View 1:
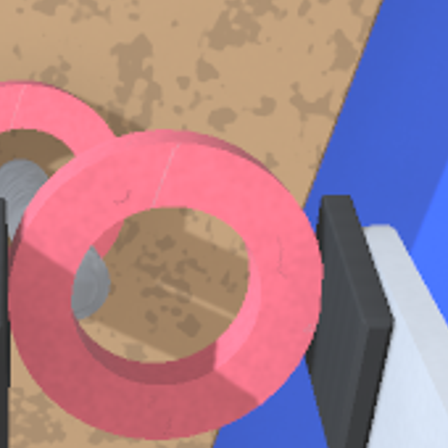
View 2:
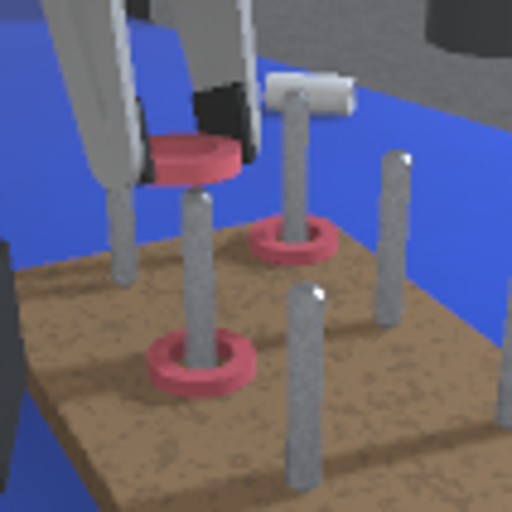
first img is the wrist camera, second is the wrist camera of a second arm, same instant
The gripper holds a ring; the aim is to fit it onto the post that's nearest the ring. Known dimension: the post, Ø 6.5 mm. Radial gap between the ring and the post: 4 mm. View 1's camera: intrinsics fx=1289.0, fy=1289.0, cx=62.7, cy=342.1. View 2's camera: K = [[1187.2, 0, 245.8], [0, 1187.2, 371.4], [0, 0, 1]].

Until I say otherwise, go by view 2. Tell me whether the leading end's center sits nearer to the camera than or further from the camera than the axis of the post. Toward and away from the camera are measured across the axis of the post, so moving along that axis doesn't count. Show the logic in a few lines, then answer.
View 2: leading end at (181, 169), post at (195, 190)
View 1: leading end at (158, 278), post at (74, 288)
Let g be the gap along the axis, d the offset away from view 2's camera, and s the offset to the right in view 2
s ≈ -2.7 mm
In view 2 it looks 4.1 mm out along the axis: 0.93 g + 0.38 d = 4.1
In view 1 it looks 6.2 mm across the axis (right is positive): -0.93 d - 0.38 s = 6.2
Solving: g = 6.7 mm, d = -5.6 mm
Answer: nearer

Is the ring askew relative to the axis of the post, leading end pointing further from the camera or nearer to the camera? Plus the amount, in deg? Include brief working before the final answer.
If it were straight, the ring would be seen about 69° from end-on
It's seen about 75° from end-on
Its tail end leans 75 - 69 = 6° further from the camera, so its leading end points nearer to the camera
Answer: 6 deg nearer

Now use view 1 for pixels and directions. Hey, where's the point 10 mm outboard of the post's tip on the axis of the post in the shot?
(93, 324)

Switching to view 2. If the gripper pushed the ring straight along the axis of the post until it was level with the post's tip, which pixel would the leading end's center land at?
(182, 201)

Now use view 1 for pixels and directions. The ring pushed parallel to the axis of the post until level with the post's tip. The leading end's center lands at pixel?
(141, 256)
